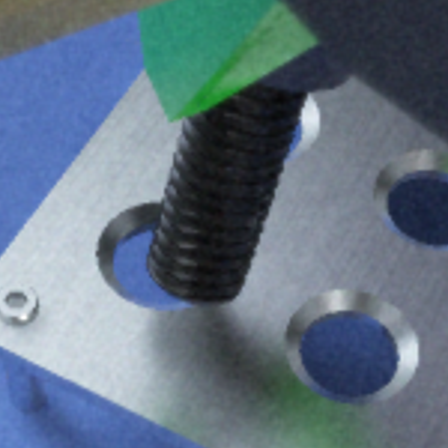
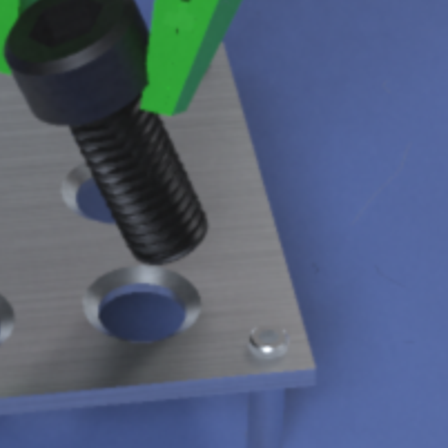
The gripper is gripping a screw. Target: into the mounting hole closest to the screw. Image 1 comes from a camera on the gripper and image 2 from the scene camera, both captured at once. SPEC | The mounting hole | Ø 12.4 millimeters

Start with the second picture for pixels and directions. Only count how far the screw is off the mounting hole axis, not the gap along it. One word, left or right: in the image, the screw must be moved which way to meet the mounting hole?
left
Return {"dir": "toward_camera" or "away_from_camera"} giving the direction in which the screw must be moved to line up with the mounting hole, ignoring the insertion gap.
{"dir": "toward_camera"}
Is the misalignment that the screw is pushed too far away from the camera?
Yes
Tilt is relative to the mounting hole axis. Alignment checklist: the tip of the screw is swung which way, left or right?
right
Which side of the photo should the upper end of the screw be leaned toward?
The right.
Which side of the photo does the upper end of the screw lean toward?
The left.
